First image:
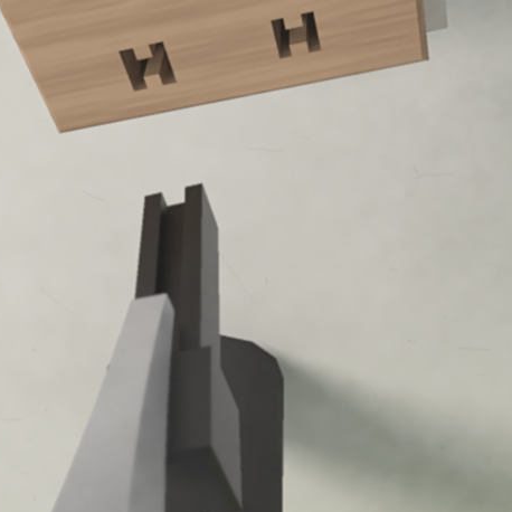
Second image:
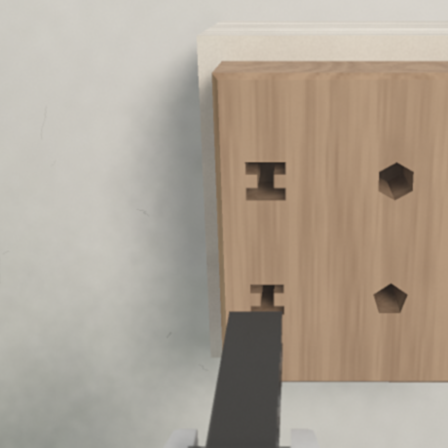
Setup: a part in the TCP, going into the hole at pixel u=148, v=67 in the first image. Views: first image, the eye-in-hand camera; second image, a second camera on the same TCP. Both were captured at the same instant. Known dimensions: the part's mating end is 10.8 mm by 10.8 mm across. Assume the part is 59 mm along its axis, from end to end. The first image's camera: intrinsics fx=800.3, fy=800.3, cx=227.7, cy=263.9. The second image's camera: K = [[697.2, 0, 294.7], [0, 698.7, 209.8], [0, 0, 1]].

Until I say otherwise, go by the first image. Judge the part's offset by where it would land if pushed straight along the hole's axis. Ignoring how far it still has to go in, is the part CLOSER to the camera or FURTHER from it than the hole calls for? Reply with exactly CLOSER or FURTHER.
CLOSER

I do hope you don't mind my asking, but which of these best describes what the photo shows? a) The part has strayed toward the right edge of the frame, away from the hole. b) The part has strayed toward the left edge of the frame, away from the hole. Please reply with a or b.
a

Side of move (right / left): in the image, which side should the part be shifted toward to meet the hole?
Left

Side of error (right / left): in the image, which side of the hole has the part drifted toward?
Right

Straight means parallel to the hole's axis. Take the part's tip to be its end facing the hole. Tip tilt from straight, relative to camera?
2° away from the camera.

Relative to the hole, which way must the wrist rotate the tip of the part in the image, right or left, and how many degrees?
Right, 4 degrees

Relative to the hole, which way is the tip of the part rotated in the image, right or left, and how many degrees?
Left, 4 degrees
